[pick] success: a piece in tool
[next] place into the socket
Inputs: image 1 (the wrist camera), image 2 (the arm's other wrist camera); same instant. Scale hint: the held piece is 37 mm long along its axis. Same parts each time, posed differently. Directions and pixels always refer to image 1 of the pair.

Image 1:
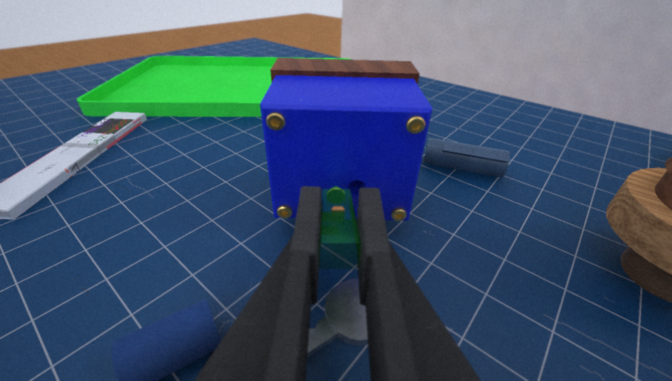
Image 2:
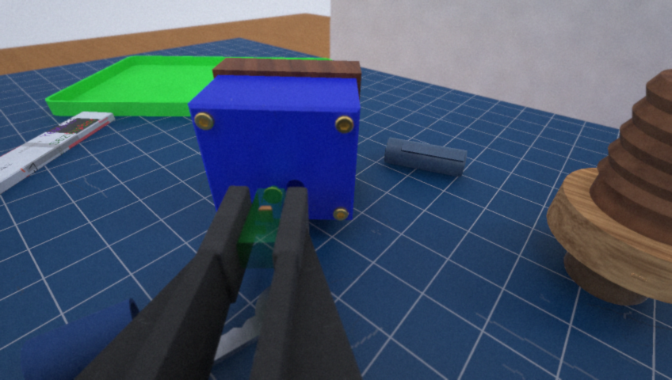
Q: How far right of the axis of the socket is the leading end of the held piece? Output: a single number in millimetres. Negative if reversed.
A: -9
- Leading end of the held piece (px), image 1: (335, 189)
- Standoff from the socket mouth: 0 mm

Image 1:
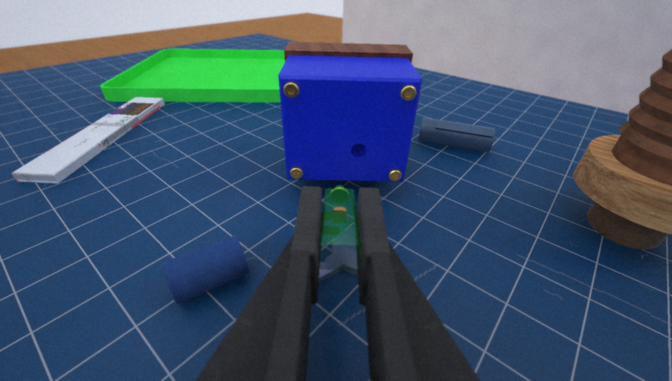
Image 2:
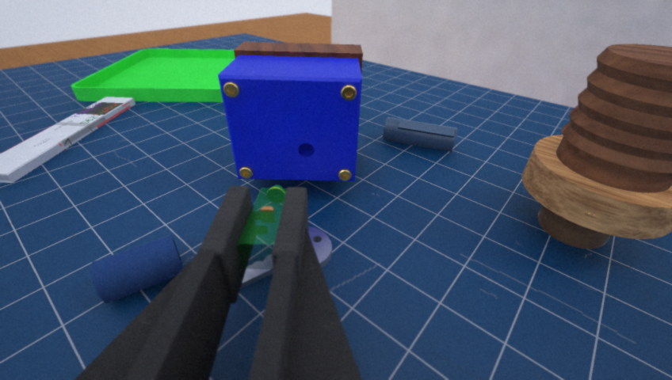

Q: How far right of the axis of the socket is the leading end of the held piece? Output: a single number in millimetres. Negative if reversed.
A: -10
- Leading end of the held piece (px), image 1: (339, 189)
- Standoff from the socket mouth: 29 mm
